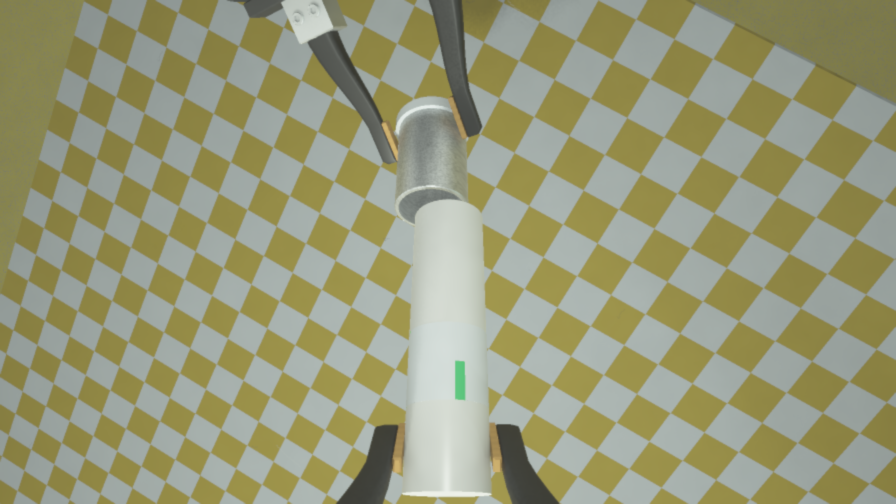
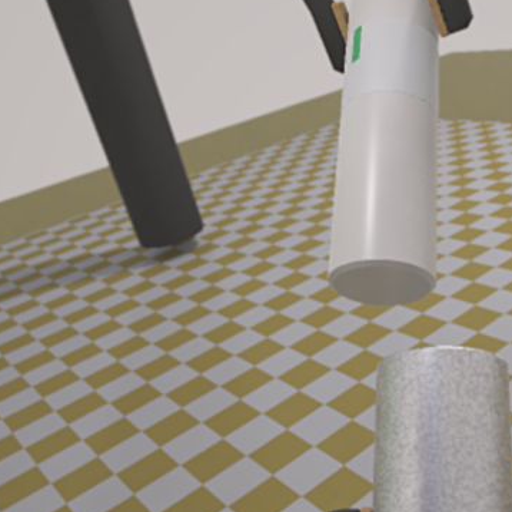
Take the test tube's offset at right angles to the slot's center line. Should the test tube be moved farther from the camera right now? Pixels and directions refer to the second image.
Yes
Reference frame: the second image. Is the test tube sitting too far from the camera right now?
No
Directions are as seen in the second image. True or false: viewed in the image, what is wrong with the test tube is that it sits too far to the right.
False
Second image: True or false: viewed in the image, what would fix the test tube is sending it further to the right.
True
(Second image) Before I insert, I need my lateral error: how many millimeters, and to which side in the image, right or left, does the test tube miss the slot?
13.7 mm, left
